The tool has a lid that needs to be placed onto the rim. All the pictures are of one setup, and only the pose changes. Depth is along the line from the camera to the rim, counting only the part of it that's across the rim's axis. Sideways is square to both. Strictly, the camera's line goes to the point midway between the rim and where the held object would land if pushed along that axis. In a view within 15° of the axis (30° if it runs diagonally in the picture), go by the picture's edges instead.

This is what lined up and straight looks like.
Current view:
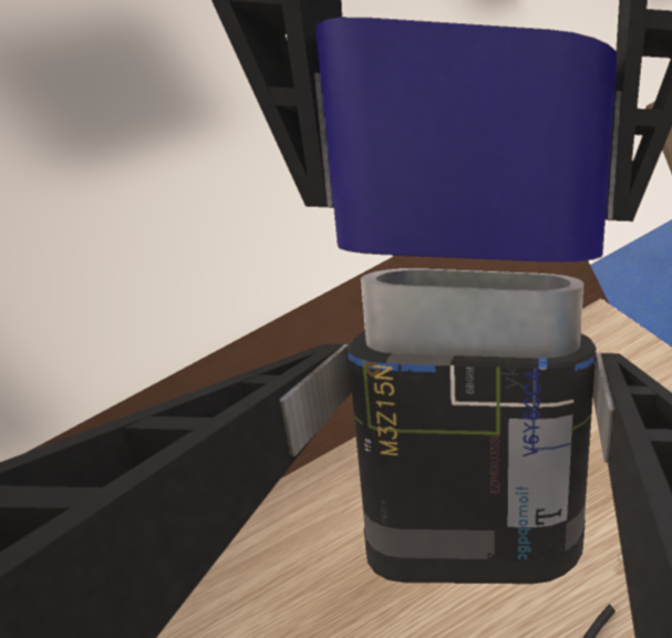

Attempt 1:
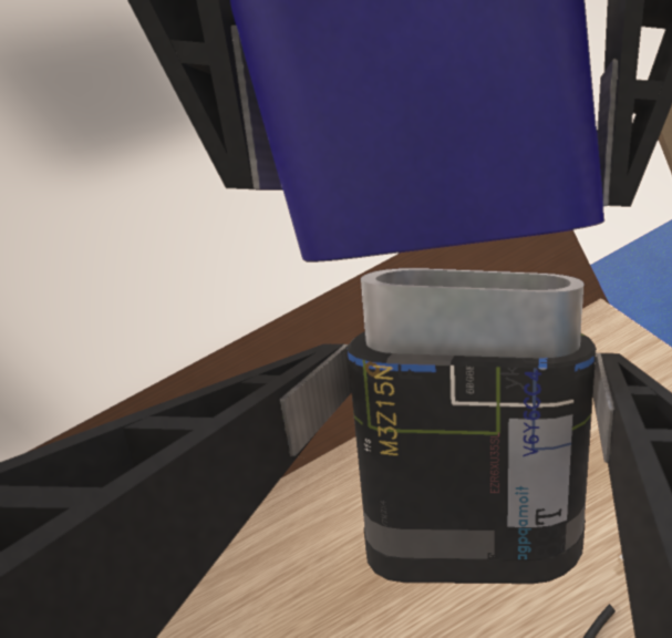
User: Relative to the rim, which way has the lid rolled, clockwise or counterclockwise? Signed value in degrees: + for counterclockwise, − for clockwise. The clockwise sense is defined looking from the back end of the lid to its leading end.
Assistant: +4.8

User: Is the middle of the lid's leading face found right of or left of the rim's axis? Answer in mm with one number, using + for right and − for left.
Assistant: -2.3

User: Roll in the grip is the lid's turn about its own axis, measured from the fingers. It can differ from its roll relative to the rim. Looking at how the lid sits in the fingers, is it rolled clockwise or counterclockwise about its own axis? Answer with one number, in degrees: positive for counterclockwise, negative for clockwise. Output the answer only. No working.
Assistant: -0.1
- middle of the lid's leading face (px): (461, 239)

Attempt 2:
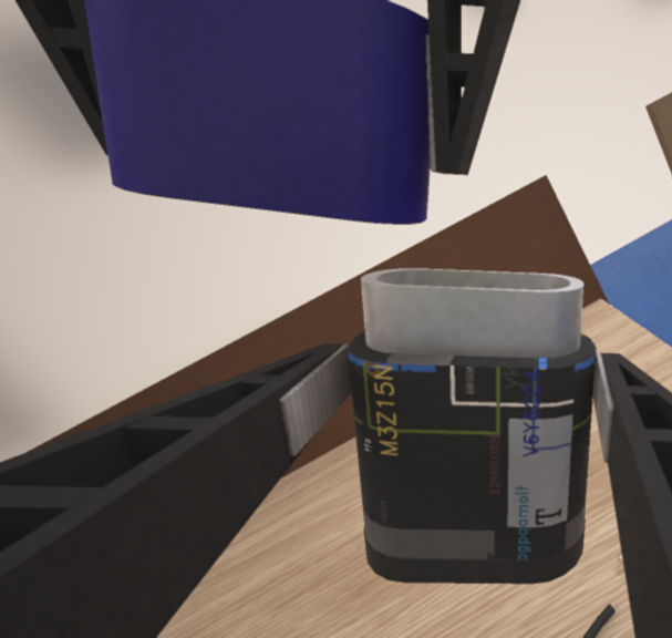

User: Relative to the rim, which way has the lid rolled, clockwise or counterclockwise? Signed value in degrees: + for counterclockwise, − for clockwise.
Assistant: +13.2

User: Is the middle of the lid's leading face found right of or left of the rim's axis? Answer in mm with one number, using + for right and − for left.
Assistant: -30.0

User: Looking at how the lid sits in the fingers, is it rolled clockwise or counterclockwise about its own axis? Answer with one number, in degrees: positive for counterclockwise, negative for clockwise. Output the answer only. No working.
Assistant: +13.0
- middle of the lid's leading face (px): (290, 202)

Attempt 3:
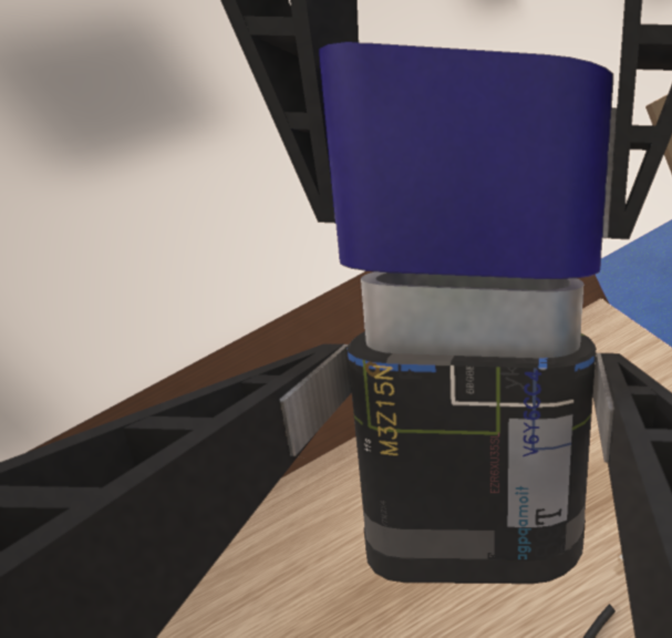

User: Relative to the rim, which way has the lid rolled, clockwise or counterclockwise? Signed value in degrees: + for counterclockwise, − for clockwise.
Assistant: 0.0

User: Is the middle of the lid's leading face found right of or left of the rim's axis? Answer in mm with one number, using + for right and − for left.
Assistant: -0.1

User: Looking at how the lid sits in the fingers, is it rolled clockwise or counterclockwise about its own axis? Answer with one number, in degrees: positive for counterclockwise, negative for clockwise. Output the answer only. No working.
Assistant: +7.0
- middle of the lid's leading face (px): (475, 264)

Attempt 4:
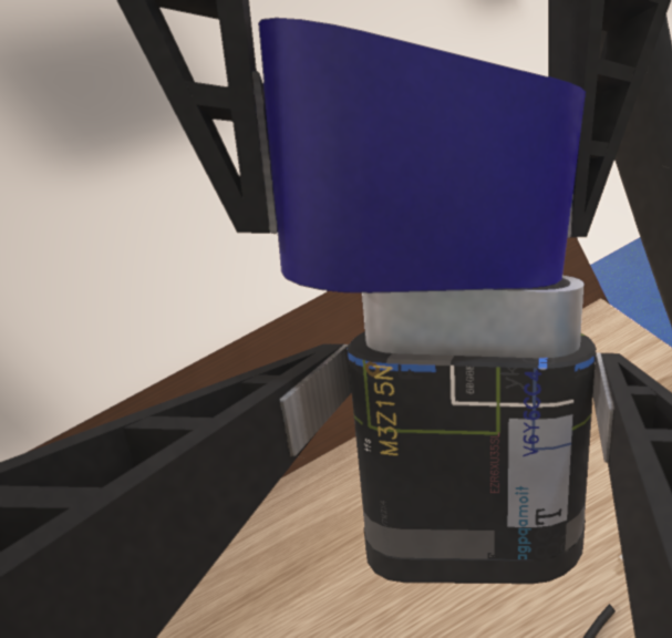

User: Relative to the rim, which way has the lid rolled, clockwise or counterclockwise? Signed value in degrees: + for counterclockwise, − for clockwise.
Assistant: +28.4

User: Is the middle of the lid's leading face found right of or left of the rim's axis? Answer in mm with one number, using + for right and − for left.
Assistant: -6.6

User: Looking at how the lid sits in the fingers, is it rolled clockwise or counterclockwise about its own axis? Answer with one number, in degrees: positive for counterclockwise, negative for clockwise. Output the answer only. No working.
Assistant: 0.0
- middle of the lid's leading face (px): (437, 271)
